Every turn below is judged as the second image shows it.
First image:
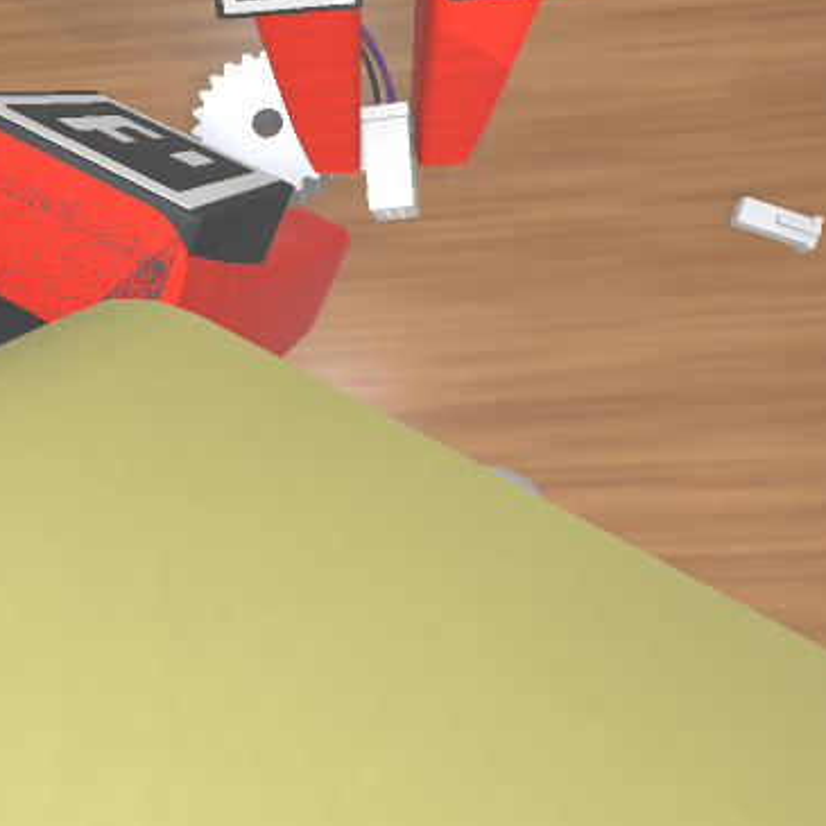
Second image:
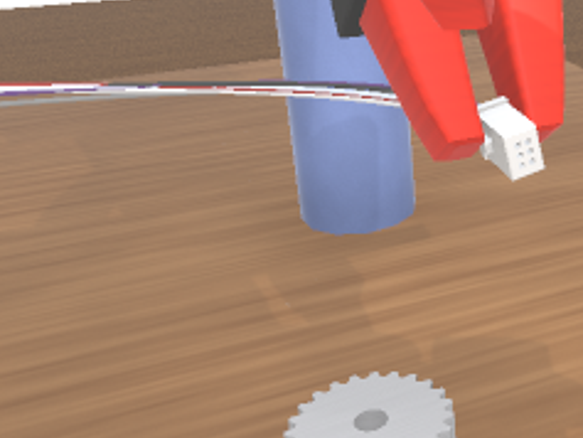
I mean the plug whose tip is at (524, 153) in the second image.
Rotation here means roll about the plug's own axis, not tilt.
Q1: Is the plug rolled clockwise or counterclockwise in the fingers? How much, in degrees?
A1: Counterclockwise, 11.3°
